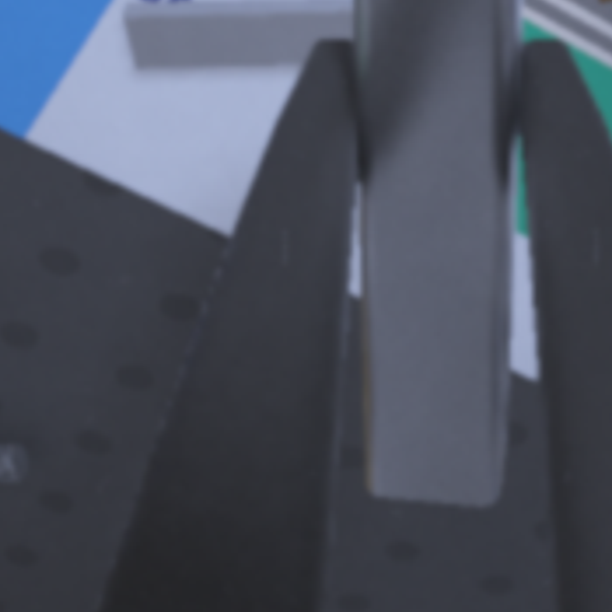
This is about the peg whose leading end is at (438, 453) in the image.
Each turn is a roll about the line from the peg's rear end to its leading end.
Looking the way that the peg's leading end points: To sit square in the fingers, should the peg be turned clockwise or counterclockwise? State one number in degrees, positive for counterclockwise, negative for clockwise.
7
